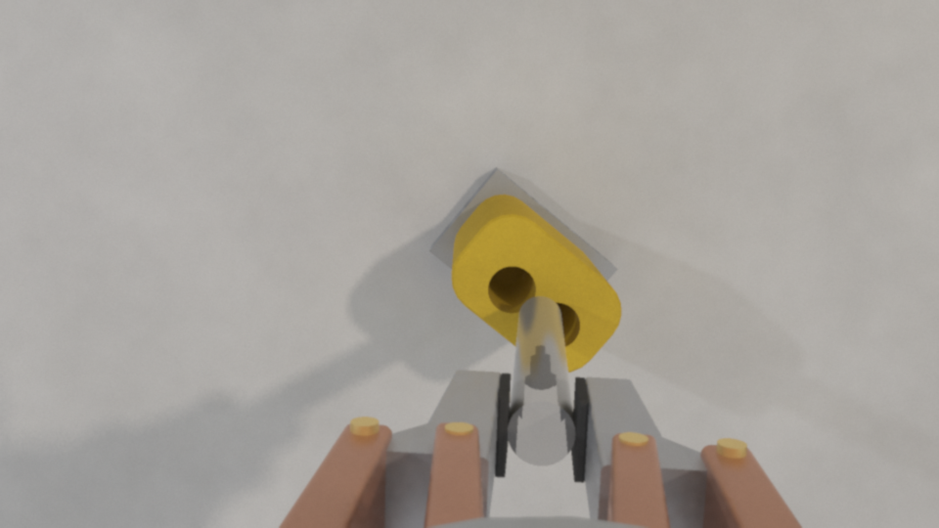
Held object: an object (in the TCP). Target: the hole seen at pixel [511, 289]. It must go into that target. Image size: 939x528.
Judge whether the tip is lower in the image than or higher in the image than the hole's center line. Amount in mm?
6.8 mm lower
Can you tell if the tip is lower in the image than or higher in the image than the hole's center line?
Lower
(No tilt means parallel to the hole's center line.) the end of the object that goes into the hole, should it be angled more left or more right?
left
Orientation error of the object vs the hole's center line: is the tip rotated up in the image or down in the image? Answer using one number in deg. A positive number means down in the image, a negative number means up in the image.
1
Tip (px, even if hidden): (540, 316)
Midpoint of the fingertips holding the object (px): (541, 412)
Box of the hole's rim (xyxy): [488, 266, 535, 313]
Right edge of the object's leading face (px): (559, 316)
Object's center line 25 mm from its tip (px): (540, 335)
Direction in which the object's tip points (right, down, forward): [0.08, -0.16, 0.98]
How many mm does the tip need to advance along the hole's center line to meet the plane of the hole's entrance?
Can't tell exactly from nearly end-on: about 0 to 22 mm. A side view would help.
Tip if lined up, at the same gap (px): (513, 294)
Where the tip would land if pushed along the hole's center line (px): (538, 310)
